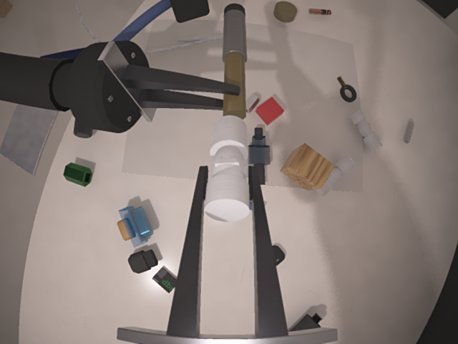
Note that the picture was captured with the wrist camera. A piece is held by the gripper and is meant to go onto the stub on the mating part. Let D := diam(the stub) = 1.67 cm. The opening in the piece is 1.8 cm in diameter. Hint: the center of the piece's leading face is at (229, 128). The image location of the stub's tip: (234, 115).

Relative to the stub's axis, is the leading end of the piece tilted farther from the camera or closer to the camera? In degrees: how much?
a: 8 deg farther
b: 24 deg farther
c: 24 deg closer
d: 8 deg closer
b
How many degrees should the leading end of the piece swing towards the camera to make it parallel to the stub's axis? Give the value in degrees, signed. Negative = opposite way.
24
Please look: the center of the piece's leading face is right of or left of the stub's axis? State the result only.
left
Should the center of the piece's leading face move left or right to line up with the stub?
right
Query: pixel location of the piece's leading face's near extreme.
(230, 115)
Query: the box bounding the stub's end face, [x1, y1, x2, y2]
[222, 109, 246, 121]
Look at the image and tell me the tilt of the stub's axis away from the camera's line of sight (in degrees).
61
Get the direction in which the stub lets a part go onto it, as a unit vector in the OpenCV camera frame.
[0.02, -0.96, 0.28]
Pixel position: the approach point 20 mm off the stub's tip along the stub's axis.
(234, 141)
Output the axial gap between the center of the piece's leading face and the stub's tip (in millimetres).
12.3
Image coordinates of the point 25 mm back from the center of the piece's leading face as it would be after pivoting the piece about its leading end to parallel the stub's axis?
(229, 163)
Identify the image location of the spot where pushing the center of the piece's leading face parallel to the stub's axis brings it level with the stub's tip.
(230, 113)
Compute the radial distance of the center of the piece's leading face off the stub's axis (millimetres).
4.6
